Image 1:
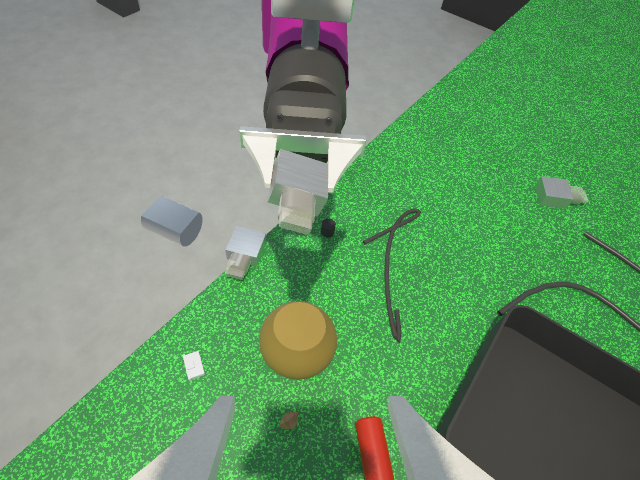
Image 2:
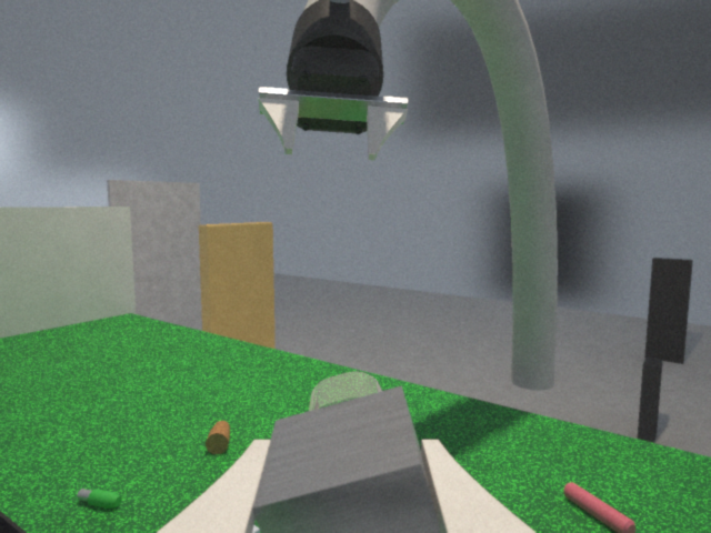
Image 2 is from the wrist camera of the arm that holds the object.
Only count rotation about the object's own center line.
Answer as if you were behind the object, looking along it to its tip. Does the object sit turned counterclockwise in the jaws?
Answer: yes
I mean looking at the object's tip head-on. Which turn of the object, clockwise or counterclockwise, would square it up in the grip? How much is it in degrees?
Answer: counterclockwise, 17°
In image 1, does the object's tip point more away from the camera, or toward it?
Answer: toward
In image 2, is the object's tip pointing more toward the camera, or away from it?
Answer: away
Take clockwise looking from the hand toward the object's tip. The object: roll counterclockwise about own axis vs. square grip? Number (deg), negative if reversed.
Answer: 17
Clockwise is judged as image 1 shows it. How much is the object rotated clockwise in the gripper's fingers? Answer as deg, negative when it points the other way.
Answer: 17
